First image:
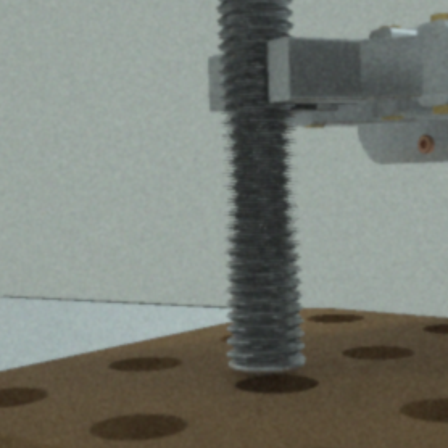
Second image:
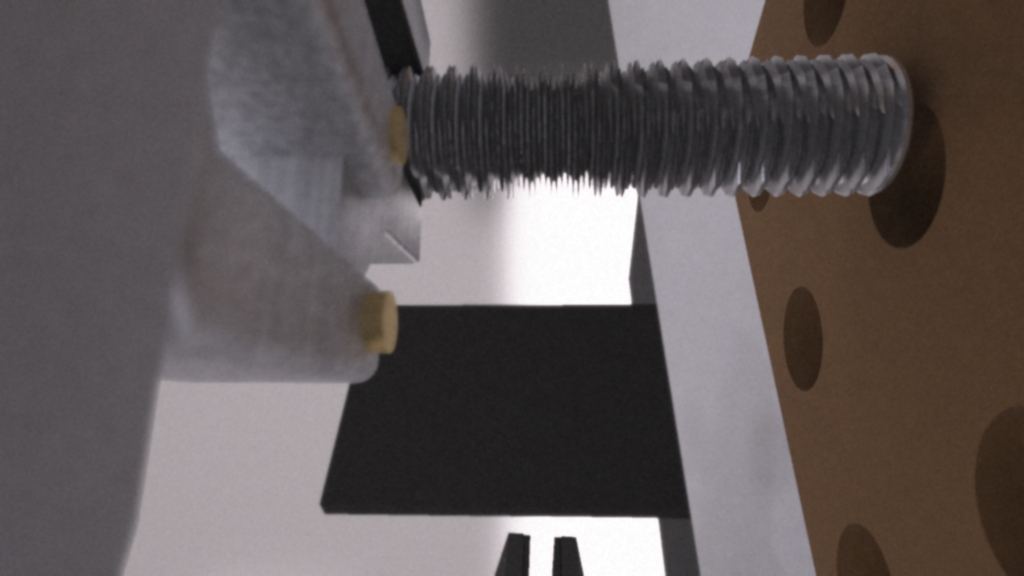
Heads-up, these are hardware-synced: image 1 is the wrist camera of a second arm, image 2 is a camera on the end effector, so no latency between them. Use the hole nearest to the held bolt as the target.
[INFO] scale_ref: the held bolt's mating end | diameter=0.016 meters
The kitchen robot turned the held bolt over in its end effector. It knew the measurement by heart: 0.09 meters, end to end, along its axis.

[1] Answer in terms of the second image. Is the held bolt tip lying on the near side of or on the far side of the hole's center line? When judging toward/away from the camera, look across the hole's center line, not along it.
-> Far side
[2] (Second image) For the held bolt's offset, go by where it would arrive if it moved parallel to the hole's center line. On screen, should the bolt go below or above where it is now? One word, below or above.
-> below
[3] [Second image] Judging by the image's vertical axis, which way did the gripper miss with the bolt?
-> Up
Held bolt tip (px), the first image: [266, 366]
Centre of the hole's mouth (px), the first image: [276, 383]
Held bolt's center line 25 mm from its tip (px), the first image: [262, 243]
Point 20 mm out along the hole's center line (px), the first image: [273, 282]
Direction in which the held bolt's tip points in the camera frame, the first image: [0.03, 1.00, 0.01]
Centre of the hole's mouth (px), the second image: [902, 175]
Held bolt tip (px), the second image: [880, 126]
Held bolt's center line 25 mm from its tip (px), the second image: [658, 130]
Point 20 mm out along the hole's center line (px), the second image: [723, 177]
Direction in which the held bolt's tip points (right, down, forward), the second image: [1.00, -0.01, -0.05]
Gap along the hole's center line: 2.3 mm
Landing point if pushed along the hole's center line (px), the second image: [901, 125]
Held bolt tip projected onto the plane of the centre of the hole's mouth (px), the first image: [266, 378]
